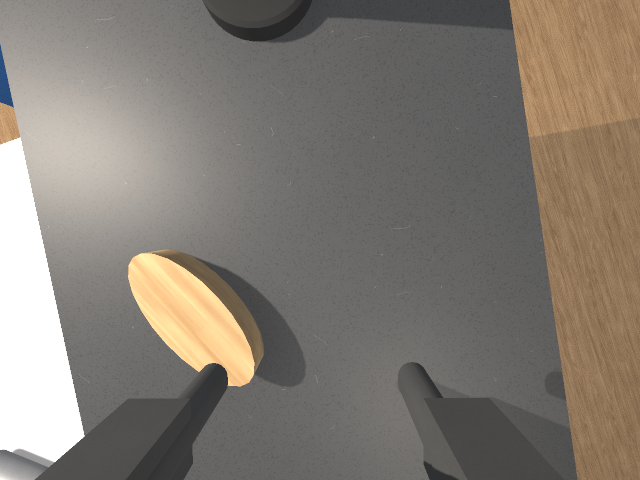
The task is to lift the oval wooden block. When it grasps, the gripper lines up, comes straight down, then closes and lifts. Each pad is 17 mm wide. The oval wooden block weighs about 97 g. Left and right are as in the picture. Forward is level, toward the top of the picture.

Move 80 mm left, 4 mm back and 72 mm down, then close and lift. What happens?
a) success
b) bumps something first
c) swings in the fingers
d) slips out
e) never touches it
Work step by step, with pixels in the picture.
Open fingertips: [150, 336] and [265, 335]
Their height above the table: 30 mm
Way in: clear.
The fingers overlap it by 3 mm from their tips.
Width at the pads: 63 mm
Once gripped, the pads press on it about 15° from head-on.
Weight: about 97 g
Center of mass: [200, 313], 15 mm horizontally from the middle of where it's gripped
The pads can hold that.
Answer: a

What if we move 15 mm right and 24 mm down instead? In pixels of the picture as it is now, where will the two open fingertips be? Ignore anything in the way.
[266, 359] and [415, 358]

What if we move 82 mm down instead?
[262, 326] and [374, 325]

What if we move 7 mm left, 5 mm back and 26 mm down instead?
[230, 365] and [375, 364]

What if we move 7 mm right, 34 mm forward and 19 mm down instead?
[250, 303] and [403, 302]
